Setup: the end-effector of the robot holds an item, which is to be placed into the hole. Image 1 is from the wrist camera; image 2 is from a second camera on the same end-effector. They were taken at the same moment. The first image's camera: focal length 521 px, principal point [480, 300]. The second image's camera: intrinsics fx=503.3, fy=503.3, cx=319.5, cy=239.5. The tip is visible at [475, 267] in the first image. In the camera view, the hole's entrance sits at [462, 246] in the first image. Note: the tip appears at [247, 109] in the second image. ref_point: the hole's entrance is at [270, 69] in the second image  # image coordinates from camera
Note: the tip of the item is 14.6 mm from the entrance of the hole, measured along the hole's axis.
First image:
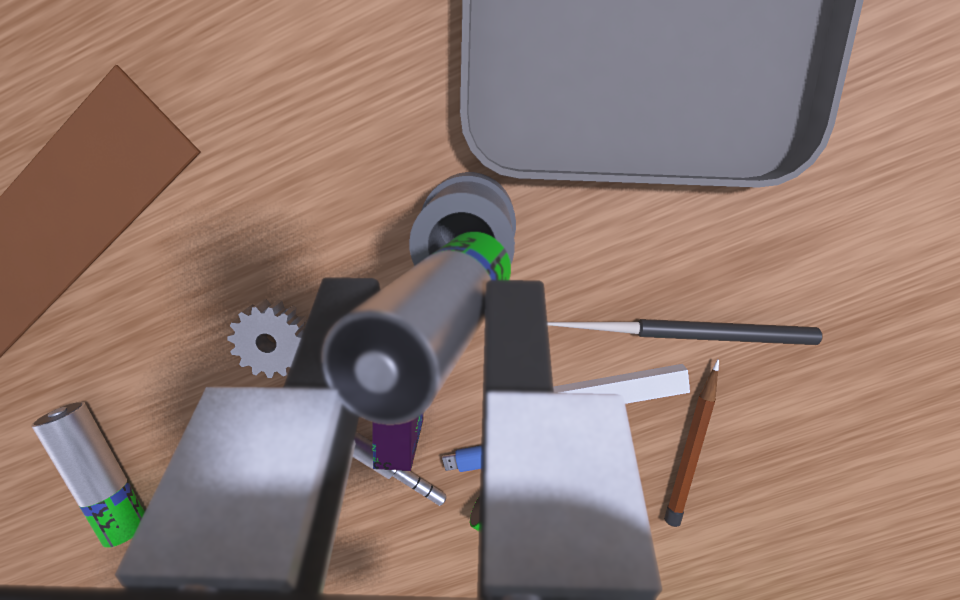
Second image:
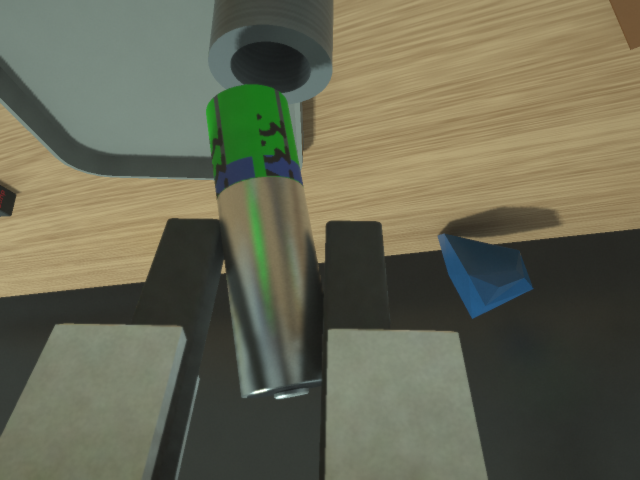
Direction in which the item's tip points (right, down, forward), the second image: [-0.18, -0.93, 0.33]
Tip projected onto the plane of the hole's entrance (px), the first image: [477, 255]
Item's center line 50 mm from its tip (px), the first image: [418, 327]
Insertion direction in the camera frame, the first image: [0.02, -0.31, 0.95]
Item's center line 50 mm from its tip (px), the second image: [276, 298]
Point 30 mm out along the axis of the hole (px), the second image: [264, 169]
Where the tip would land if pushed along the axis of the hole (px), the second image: [251, 62]
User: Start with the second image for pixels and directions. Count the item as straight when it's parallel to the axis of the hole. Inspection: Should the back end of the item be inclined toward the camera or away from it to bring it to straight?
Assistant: The back end should be inclined 2° away from the camera.
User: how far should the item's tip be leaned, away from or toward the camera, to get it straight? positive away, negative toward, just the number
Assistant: -2°
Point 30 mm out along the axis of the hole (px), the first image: [455, 270]
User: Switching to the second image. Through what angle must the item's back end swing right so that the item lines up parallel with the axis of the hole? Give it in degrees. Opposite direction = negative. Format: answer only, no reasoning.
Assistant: -11
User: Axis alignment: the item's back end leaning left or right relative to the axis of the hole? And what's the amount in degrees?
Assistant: Right, 11°
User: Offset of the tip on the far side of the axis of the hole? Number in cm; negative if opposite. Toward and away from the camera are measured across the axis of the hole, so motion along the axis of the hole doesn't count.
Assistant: -0.2
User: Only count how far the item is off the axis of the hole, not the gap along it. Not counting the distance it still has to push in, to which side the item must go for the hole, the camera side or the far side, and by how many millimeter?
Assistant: To the far side, 2 mm.
